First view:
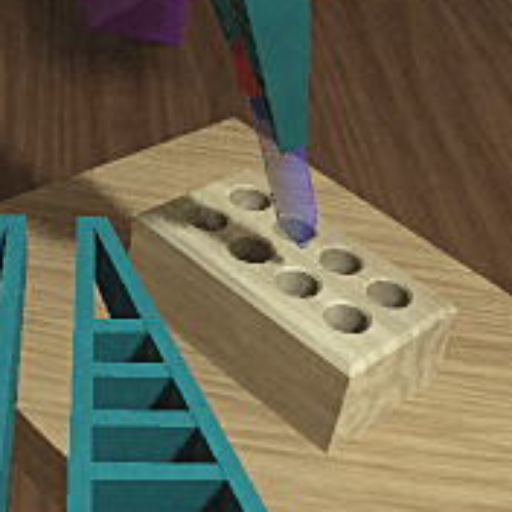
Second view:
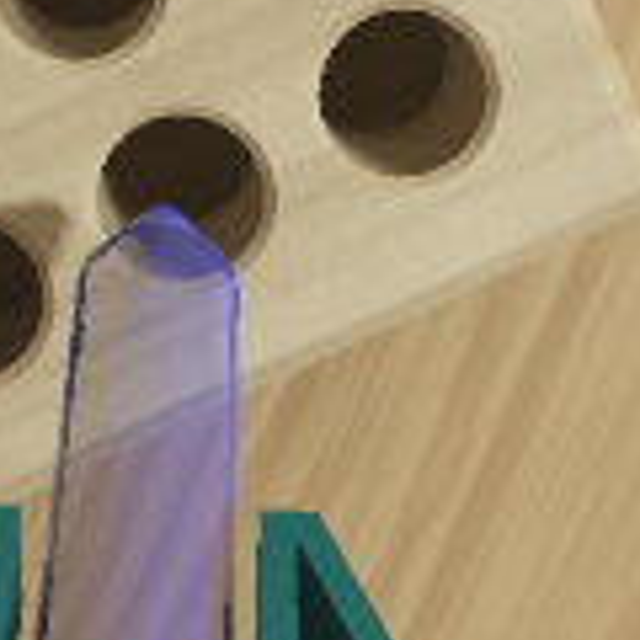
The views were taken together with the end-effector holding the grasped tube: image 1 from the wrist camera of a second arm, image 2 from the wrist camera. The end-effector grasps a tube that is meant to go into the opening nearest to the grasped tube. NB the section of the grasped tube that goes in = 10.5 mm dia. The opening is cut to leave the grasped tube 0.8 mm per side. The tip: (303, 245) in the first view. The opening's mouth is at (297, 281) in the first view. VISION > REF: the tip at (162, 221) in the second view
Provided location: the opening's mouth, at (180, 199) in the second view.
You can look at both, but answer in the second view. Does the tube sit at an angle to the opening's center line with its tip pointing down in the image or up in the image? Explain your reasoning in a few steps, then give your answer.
Tip at (162, 221)
30 mm back along its center line: (145, 486)
If it were straight, that would be at (162, 305)
The difference has a component of 188.2 px down in the image
At about 17.33 px/mm, that's 188.2 / 17.33 = 10.9 mm
Its tail end leans asin(10.9 / 30) = 21° that way, so its tip points up in the image
Final answer: up
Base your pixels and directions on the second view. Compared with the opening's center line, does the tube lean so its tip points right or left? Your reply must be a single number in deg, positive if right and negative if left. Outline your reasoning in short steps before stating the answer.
Tip at (162, 221)
30 mm back along its center line: (145, 486)
If it were straight, that would be at (162, 305)
The difference has a component of 18.8 px left
At about 17.75 px/mm, that's 18.8 / 17.75 = 1.1 mm
Its tail end leans asin(1.1 / 30) = 2° that way, so its tip points right
Final answer: 2
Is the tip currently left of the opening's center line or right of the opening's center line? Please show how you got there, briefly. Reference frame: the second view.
Tip at (162, 221), opening at (180, 199)
Gap along the axis ≈ 10.8 mm
Pushed straight in, it lands at (162, 198)
Its miss has a component of 17.9 px left
Scale that way ≈ 13.99 px/mm
Offset = 17.9 / 13.99 = 1.3 mm
Final answer: left
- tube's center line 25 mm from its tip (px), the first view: (287, 170)
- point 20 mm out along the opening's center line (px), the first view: (312, 219)
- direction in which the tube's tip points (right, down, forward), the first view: [0.25, 0.82, 0.51]
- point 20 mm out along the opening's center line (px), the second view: (182, 245)
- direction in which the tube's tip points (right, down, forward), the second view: [0.00, -0.50, 0.87]
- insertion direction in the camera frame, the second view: [-0.04, -0.15, 0.99]
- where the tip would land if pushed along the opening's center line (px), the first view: (296, 278)
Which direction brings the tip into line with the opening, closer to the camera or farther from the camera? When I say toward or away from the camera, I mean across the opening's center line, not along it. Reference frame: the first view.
closer
